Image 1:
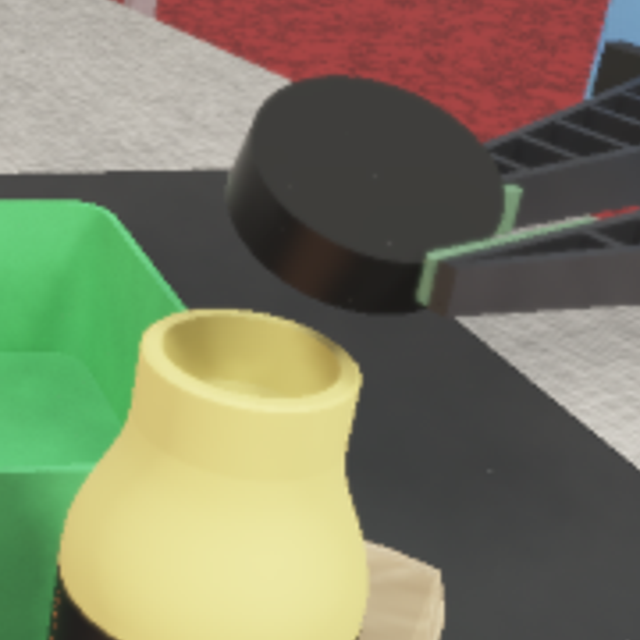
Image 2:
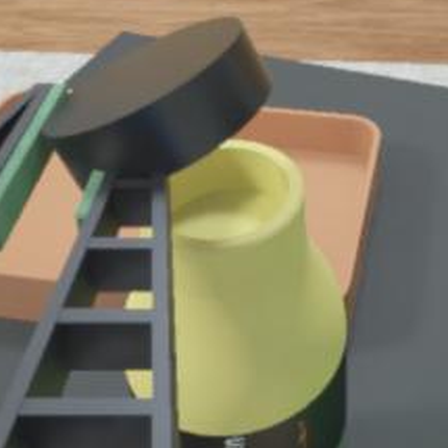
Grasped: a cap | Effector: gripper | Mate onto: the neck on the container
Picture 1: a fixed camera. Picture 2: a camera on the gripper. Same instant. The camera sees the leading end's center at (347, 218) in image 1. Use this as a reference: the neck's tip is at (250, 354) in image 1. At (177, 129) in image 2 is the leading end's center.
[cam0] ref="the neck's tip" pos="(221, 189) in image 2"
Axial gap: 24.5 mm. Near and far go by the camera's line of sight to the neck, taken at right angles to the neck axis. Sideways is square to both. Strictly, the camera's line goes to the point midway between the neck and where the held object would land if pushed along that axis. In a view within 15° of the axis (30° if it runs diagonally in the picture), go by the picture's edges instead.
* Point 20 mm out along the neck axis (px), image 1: (270, 244)
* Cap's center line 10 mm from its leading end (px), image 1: (370, 176)
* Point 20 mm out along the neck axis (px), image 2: (212, 113)
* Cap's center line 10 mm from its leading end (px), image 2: (150, 84)
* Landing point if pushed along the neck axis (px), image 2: (191, 227)
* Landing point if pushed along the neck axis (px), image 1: (319, 353)
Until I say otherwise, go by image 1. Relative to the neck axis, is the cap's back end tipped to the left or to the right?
Right
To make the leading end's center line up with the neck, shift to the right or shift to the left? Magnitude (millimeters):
Left, 11 mm
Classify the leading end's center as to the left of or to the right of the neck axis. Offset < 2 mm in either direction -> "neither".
Right
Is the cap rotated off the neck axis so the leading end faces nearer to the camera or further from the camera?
Further
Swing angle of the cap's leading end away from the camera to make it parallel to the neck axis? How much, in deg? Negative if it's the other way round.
-23
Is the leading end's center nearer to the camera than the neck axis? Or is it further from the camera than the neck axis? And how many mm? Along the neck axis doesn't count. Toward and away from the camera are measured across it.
Further, 5 mm
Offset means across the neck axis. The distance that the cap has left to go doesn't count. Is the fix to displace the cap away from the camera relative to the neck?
No
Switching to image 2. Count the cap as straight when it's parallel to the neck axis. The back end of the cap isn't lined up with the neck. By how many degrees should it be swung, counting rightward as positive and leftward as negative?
+21°
